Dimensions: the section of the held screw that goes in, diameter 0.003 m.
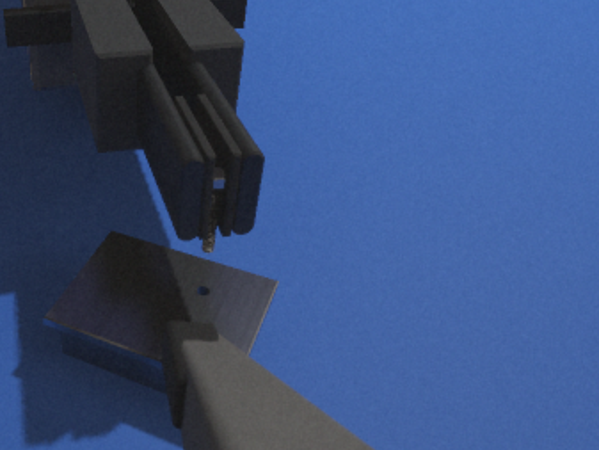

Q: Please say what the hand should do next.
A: It's lined up and straight, so slide it straight in.
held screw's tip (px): [207, 249]
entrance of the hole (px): [203, 290]
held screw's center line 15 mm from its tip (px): [213, 198]
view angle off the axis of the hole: 46 degrees
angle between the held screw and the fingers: 90 degrees
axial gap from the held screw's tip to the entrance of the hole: 13.8 mm
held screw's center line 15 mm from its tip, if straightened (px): [213, 198]
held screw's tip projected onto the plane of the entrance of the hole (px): [203, 291]
